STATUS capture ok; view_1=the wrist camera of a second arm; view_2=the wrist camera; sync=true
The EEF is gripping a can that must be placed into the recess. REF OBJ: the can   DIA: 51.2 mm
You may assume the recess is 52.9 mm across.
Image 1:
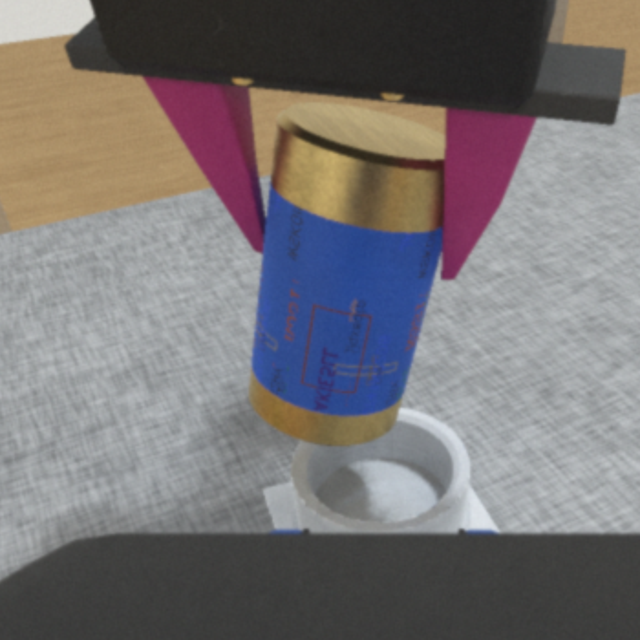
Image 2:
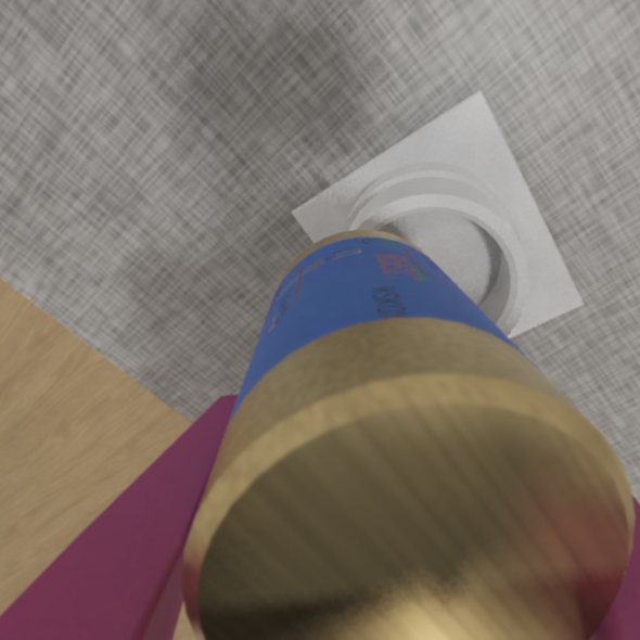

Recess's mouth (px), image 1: [380, 462]
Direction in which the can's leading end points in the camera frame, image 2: [-0.13, -0.33, 0.93]
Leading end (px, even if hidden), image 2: [363, 317]

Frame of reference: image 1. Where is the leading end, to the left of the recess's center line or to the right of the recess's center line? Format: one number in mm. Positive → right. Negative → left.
-18.5

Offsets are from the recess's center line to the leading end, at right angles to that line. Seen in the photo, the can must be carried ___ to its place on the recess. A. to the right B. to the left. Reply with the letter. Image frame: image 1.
A
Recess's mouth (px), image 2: [430, 291]
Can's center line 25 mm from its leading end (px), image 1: [335, 339]
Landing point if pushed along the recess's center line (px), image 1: [328, 451]
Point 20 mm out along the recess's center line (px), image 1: [379, 420]
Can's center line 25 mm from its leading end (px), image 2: [371, 353]

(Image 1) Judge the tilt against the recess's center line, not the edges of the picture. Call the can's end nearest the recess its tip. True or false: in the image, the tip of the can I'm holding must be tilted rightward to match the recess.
True

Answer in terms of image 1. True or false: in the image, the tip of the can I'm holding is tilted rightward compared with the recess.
False
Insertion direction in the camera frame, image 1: [0.01, 0.70, 0.71]

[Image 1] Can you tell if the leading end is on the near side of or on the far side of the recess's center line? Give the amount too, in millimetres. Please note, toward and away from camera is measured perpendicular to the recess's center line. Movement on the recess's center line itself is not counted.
7.6 mm to the far side

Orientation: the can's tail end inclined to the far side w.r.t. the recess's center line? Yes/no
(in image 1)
Yes
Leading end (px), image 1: [323, 404]
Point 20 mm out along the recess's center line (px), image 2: [431, 322]
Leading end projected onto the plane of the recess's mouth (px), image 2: [370, 284]
